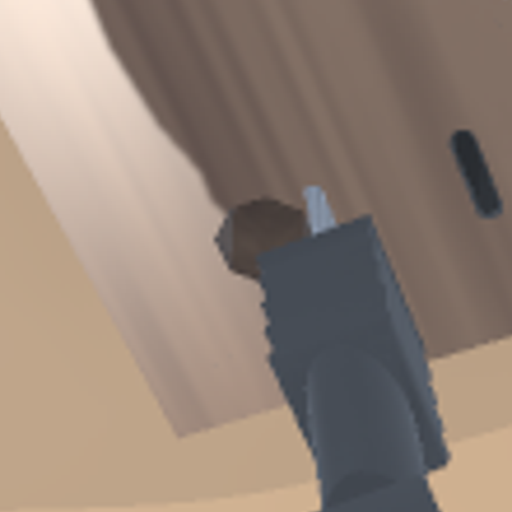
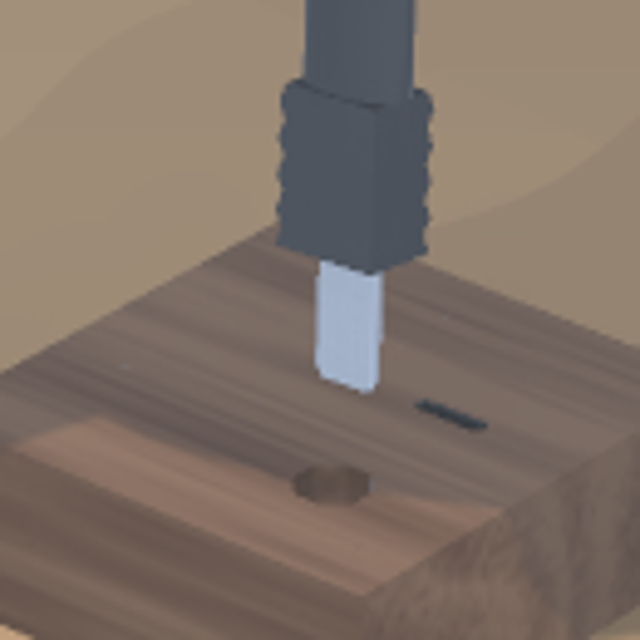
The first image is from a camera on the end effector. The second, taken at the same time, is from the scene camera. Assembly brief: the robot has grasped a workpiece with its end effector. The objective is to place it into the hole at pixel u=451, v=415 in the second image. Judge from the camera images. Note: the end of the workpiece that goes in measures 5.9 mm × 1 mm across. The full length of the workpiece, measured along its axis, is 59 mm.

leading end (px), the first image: [327, 219]
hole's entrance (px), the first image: [476, 175]
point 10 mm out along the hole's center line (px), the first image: [483, 261]
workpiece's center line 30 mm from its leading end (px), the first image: [373, 480]
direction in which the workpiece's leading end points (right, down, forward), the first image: [-0.17, -0.58, 0.80]
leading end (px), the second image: [346, 382]
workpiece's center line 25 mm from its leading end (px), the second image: [357, 77]
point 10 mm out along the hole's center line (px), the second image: [453, 302]
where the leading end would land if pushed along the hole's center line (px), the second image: [346, 444]
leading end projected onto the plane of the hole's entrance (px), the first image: [327, 174]

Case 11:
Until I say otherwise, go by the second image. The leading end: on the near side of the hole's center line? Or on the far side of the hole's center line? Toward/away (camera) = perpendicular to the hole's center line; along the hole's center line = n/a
near side

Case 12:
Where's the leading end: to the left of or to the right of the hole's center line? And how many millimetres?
left, 8 mm

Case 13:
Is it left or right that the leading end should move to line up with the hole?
right

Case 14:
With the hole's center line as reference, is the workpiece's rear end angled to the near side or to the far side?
far side

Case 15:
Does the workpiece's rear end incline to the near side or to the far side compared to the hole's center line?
far side

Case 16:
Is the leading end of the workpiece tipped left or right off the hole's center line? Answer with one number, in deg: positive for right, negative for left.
-1

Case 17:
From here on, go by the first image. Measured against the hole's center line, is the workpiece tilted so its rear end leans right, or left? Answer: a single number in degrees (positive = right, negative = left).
5

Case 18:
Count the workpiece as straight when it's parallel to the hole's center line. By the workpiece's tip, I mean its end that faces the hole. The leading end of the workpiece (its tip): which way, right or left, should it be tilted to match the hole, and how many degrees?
Right, 5°

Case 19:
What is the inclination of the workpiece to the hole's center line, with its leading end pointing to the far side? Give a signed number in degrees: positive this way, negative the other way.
5

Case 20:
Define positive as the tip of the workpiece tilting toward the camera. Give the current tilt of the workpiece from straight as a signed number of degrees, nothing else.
-5
